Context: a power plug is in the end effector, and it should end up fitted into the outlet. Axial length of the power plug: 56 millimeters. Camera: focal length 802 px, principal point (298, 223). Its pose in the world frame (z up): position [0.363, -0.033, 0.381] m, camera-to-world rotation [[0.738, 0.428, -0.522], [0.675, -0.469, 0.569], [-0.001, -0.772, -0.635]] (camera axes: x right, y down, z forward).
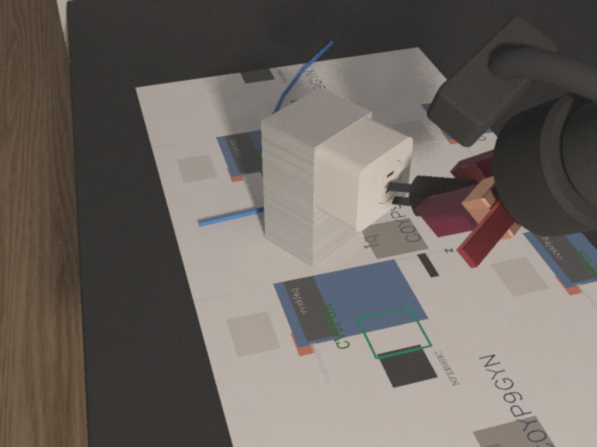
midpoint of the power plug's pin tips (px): (390, 193)
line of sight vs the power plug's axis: 64°
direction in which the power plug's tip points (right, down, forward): [-0.84, -0.10, 0.53]
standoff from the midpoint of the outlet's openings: 4.3 mm
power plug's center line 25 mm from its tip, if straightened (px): (422, 209)
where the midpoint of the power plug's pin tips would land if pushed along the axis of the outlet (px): (385, 190)

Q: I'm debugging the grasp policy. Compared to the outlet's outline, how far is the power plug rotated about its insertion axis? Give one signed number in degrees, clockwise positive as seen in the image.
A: -15°

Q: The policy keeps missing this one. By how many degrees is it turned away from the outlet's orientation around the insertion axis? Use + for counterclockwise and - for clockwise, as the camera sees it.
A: 15°

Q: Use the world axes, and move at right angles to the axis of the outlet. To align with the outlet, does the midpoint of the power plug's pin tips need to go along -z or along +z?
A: +z

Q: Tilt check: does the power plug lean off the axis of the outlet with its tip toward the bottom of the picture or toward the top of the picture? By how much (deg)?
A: down, 20°

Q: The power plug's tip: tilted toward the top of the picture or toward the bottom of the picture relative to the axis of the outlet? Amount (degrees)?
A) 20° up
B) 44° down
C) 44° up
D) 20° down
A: D

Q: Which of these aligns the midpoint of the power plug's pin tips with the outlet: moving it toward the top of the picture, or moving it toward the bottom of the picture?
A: up

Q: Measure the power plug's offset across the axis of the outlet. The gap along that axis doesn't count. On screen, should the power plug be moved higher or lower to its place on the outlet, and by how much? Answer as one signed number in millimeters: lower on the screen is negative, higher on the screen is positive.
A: +6.0 mm

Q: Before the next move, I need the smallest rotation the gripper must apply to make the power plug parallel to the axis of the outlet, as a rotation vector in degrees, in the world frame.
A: [0, 15, -13]

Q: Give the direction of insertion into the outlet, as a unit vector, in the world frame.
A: [-1.00, 0.00, 0.00]

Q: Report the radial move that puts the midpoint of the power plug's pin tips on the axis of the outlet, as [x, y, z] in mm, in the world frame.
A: [0.0, 4.0, 4.4]
